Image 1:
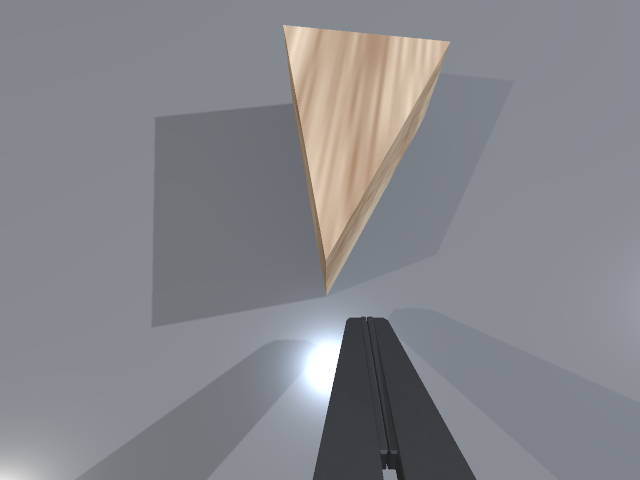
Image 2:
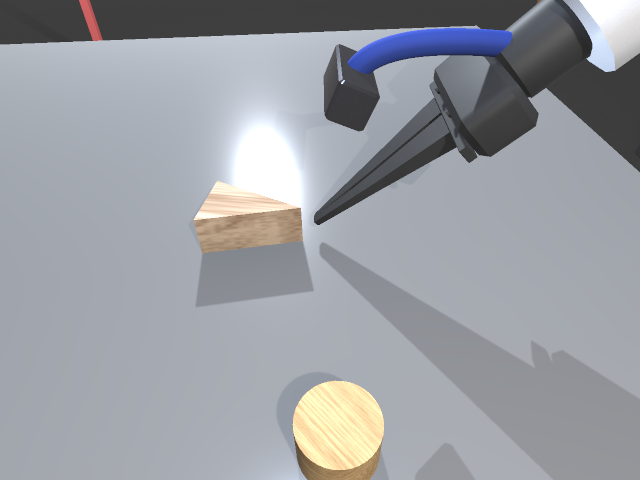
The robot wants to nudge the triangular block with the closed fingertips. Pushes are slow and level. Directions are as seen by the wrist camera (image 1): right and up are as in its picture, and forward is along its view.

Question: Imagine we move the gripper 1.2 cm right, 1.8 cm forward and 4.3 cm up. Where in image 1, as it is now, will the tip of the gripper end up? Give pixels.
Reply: (396, 173)

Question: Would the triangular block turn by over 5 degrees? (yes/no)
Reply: no
